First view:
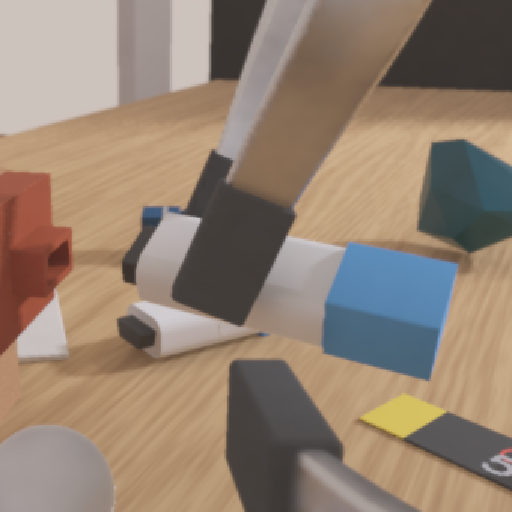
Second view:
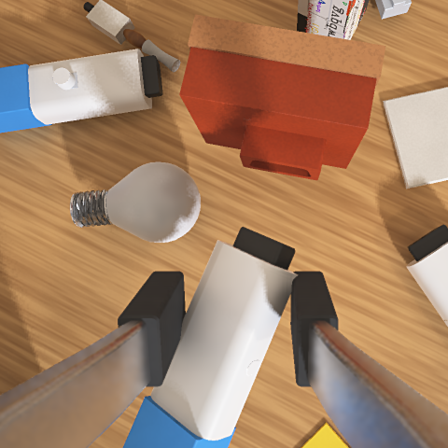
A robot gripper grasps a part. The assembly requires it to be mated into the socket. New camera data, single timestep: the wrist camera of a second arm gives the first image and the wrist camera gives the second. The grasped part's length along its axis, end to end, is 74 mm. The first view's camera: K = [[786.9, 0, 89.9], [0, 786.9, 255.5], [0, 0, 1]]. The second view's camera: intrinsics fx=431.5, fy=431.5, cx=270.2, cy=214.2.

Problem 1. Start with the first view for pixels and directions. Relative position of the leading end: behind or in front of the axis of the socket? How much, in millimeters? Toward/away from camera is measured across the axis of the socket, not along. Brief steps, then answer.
The first view: leading end at (135, 251), socket at (58, 261)
The second view: leading end at (266, 236), socket at (280, 168)
Let g be the gap along the axis, d the offset away from the first view's camera, and s the offset downward in the first view
s ≈ -4.2 mm
In the first view it looks 19.3 mm out along the axis: 0.95 g + 0.32 d = 19.3
In the second view it looks 0.1 mm across the axis (right is positive): 0.96 d - 0.28 s = 0.1
Solving: g = 20.7 mm, d = -1.1 mm
=> In front, 1.1 mm
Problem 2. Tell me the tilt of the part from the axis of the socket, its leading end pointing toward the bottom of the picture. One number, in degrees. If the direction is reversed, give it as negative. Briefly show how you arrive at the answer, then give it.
Leading end at (135, 251)
50 mm back along its center line: (330, 296)
If it were straight, that would be at (338, 266)
The difference has a component of 30.7 px toward the bottom of the picture
At about 4.27 px/mm, that's 30.7 / 4.27 = 7.2 mm
Its tail end leans asin(7.2 / 50) = 8° that way, so its leading end points toward the top of the picture
=> -8
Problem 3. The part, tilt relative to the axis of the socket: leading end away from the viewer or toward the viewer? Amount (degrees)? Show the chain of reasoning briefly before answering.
If it were straight, the part would be seen about 77° from end-on
It's seen about 67° from end-on
Its tail end leans 77 - 67 = 10° toward the viewer, so its leading end points away from the viewer
=> Away, 10°
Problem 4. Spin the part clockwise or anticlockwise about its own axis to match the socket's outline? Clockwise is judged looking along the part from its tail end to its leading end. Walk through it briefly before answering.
Across its leading end, its midline runs from (121, 272) to (147, 230)
Matched to the socket, that would run from (120, 260) to (148, 242)
So it's rolled about 27° anticlockwise
=> Clockwise
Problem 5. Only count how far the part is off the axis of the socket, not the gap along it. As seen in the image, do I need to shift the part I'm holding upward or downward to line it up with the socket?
downward
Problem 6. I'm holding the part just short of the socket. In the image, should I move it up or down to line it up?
down
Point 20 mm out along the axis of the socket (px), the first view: (131, 267)
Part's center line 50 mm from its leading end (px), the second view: (193, 408)
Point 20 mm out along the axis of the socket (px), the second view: (266, 235)
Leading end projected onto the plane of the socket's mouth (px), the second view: (281, 164)
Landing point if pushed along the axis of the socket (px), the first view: (58, 245)
